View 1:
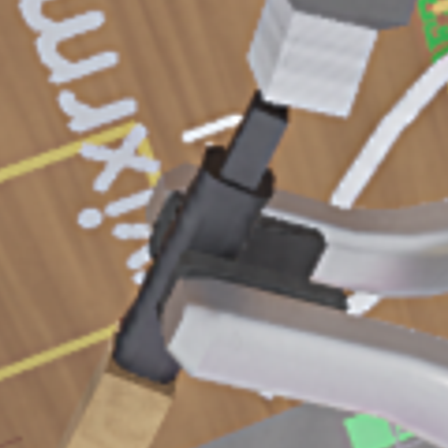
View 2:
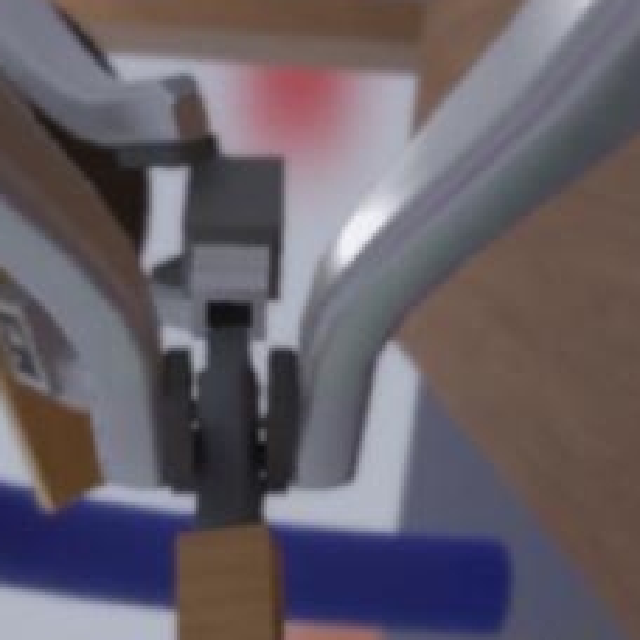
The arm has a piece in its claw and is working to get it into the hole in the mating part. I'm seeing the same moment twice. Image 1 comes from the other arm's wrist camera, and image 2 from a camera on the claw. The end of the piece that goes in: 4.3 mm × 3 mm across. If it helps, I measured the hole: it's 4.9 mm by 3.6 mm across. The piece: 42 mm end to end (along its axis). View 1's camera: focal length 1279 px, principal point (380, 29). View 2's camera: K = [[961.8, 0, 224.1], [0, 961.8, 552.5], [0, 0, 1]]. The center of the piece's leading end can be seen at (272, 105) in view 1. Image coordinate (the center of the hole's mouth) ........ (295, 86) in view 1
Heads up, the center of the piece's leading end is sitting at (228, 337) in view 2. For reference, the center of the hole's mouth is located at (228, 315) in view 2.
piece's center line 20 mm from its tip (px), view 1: (170, 307)
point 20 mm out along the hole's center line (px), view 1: (221, 303)
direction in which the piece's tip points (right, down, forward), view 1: [0.44, -0.85, -0.29]
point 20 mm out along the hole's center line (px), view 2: (220, 456)
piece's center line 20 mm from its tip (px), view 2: (230, 498)
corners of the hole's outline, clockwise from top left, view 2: (204, 300), (253, 301), (252, 330), (205, 328)
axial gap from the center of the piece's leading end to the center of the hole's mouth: 1.9 mm
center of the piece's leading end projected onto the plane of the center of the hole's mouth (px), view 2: (229, 325)
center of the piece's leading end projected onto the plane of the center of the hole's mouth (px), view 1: (280, 83)

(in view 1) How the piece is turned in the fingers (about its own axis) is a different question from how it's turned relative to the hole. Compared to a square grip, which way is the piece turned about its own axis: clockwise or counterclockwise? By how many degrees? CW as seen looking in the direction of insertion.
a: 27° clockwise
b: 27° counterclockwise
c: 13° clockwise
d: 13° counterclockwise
d

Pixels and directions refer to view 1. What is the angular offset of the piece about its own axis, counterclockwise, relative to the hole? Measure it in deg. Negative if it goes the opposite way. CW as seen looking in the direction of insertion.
+13

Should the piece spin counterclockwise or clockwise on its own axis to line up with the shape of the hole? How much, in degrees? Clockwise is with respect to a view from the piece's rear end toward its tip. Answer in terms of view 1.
clockwise, 13°

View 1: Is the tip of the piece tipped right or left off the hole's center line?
right

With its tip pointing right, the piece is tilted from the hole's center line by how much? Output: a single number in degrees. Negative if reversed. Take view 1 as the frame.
+7

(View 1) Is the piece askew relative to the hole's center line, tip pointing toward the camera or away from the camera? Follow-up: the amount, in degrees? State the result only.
0°

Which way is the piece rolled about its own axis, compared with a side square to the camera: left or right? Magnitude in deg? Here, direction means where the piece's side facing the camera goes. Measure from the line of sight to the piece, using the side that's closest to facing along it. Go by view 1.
Hard to tell from this view: probably between 15° left and 17° right. I'd look again from closer, or from another side.

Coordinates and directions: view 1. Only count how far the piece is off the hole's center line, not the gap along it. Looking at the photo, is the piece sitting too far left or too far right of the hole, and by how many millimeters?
Too far left, 1.3 mm

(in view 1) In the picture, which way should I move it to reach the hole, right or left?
right

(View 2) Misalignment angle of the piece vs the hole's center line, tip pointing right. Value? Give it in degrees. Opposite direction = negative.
-3

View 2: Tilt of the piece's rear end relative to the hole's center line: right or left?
right
